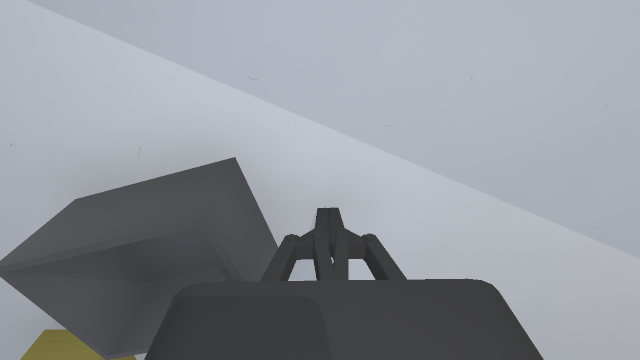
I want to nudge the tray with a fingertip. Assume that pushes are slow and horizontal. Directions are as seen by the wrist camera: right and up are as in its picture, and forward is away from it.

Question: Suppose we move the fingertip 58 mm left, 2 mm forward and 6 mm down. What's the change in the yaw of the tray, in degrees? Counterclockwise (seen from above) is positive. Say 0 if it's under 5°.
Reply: 0

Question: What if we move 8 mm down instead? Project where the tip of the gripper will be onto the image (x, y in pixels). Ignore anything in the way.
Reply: (327, 226)
